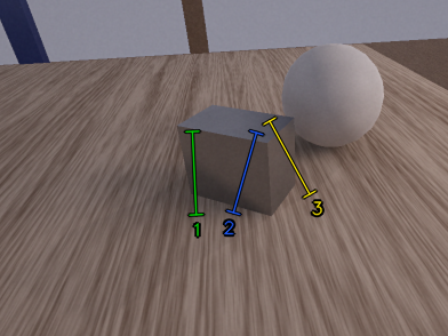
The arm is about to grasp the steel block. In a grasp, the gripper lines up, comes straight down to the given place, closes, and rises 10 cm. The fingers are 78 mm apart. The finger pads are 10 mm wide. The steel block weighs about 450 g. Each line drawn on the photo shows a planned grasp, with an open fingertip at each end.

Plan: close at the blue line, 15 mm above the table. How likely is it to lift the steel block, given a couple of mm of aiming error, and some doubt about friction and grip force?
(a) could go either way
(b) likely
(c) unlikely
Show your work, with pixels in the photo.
Open fingertips: [233, 212] and [256, 132]
Way in: clear.
The fingers overlap it by 25 mm from their tips.
Width at the pads: 34 mm
Once gripped, the pads press on it about 10° from head-on.
Weight: about 450 g
Center of mass: [240, 157], 3 mm horizontally from the middle of where it's gripped
The pads can hold that.
Answer: b
